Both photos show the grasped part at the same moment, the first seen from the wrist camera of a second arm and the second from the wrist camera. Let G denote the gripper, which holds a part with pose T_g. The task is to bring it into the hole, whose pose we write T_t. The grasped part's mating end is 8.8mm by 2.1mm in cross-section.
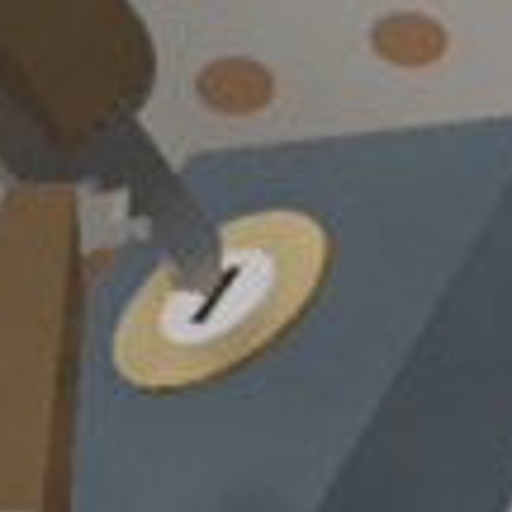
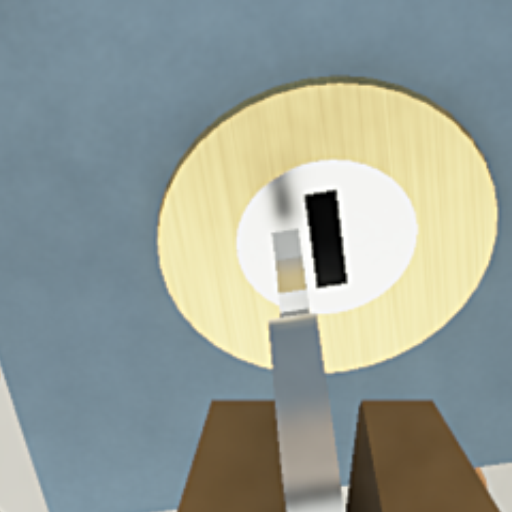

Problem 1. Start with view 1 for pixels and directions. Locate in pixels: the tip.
(210, 286)
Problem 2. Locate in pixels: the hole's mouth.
(216, 295)
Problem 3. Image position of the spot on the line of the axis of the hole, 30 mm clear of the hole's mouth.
(65, 92)
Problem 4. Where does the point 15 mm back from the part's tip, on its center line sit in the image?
(135, 185)
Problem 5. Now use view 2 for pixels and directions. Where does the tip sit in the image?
(288, 249)
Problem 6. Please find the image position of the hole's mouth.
(326, 239)
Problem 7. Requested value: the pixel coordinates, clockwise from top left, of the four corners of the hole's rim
(303, 193), (337, 188), (348, 283), (316, 288)
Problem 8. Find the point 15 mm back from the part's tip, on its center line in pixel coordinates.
(302, 365)
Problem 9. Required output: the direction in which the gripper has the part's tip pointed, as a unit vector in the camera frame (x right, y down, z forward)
[0.00, -0.71, 0.71]
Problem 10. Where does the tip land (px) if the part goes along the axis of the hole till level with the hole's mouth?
(285, 225)
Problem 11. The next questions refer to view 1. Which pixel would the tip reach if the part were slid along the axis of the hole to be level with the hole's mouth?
(226, 308)
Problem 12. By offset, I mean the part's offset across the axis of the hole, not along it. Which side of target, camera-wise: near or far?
Near.
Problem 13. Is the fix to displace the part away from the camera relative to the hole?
Yes
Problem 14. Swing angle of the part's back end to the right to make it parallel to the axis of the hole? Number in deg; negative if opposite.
0
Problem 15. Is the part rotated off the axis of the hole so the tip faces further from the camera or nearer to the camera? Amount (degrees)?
0°
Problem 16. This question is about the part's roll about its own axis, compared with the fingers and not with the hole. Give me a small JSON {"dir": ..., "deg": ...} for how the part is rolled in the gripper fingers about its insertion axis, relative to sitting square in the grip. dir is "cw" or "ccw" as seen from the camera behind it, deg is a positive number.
{"dir": "ccw", "deg": 11}
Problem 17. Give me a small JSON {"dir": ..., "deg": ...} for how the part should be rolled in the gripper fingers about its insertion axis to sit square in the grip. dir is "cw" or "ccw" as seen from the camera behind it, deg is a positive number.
{"dir": "cw", "deg": 11}
